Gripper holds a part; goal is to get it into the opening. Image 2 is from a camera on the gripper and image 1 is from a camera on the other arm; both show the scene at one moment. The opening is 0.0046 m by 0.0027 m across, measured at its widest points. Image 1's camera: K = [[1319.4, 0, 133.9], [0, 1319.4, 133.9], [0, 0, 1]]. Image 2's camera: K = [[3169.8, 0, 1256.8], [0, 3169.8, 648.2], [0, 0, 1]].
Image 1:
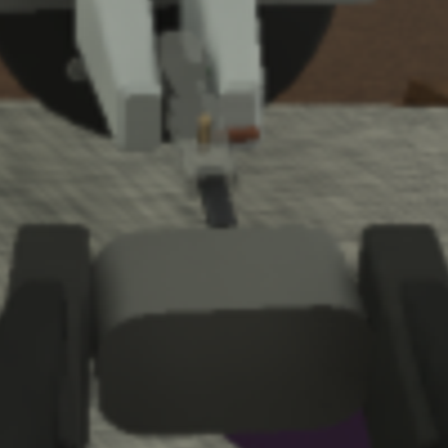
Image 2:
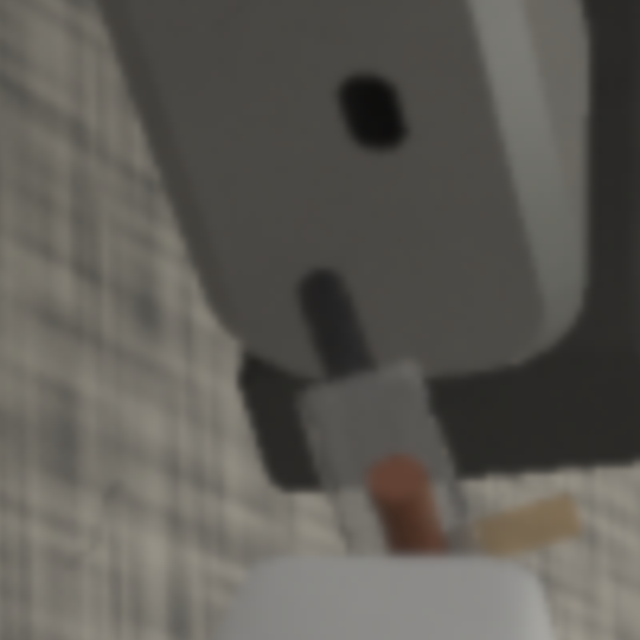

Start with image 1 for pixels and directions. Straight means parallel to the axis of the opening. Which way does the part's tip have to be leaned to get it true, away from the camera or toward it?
Toward
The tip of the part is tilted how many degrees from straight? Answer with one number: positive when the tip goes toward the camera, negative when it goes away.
-18°
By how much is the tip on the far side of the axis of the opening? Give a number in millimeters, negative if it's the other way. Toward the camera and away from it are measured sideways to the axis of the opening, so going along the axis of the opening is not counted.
1.4
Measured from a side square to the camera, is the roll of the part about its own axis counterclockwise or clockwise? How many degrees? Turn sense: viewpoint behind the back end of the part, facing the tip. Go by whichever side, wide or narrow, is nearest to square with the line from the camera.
Unclear from this view: somewhere between 12 degrees clockwise and 27 degrees counterclockwise. I'd look again from closer, or from another side.
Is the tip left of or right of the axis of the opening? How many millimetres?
0.5 mm left
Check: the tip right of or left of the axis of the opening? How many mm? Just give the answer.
0.5 mm left
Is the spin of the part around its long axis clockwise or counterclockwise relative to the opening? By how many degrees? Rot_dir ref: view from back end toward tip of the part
2 degrees clockwise
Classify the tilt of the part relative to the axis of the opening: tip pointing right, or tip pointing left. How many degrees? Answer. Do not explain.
1 degree right
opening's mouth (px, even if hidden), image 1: (237, 267)
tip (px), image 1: (223, 229)
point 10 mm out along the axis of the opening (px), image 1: (227, 225)
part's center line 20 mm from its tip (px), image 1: (196, 125)
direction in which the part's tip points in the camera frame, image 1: [0.15, 0.70, -0.69]
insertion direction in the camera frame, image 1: [0.07, 0.47, -0.88]
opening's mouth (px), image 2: (372, 113)
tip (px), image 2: (324, 300)
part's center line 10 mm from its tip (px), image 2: (386, 474)
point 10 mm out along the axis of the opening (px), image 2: (360, 271)
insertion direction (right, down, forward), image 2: [-0.12, -0.78, 0.62]
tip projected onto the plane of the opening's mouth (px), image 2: (340, 119)
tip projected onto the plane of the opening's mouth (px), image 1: (235, 277)
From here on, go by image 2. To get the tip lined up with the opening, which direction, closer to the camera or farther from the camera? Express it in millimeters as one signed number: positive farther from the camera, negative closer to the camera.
-0.6
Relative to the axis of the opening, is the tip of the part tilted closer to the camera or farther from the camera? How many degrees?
0 degrees
